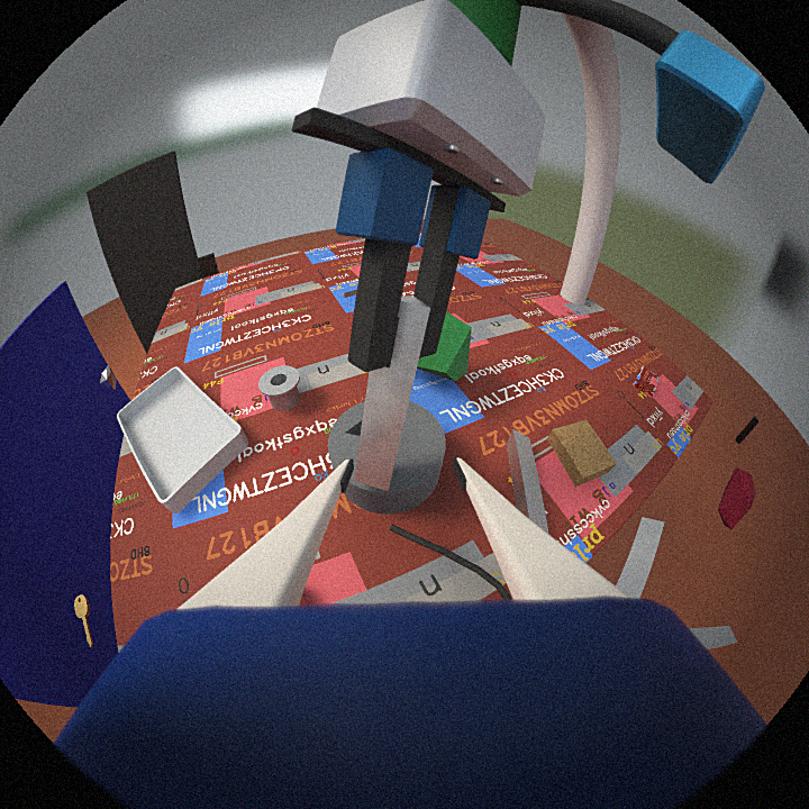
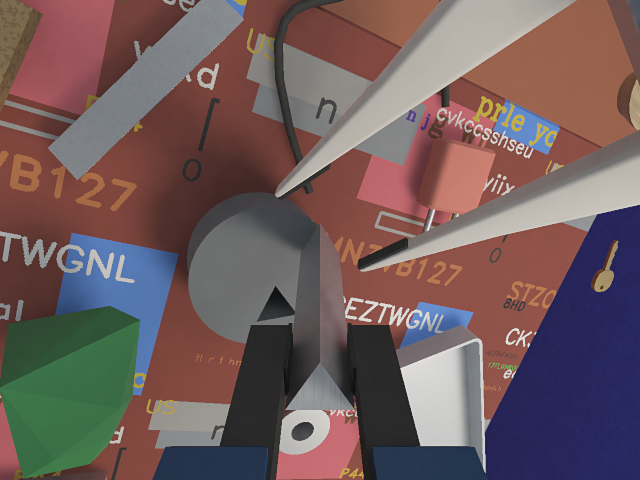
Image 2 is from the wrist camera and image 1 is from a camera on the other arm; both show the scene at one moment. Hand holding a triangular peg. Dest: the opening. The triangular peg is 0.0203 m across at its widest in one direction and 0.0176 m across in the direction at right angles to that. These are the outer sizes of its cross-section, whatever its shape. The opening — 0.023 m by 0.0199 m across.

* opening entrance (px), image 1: (363, 428)
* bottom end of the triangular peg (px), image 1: (373, 479)
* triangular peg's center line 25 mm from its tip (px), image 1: (379, 447)
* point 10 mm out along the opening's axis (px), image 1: (362, 419)
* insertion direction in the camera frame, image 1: [-0.02, 0.69, 0.72]
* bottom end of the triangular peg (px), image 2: (319, 243)
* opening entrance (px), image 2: (276, 307)
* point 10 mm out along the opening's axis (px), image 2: (280, 316)
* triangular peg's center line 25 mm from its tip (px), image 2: (319, 266)
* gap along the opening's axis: 0.5 cm
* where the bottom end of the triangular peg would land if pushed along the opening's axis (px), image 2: (317, 240)
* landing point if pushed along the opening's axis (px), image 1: (374, 483)

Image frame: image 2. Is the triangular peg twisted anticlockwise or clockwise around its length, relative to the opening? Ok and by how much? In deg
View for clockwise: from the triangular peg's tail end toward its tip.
0°

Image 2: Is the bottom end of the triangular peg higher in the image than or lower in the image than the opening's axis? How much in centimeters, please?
higher, 3.6 cm

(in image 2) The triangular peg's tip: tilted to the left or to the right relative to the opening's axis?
right

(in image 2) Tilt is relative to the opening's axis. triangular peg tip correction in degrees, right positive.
-18

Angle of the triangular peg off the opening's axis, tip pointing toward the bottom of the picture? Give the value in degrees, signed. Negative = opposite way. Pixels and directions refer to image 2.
-4
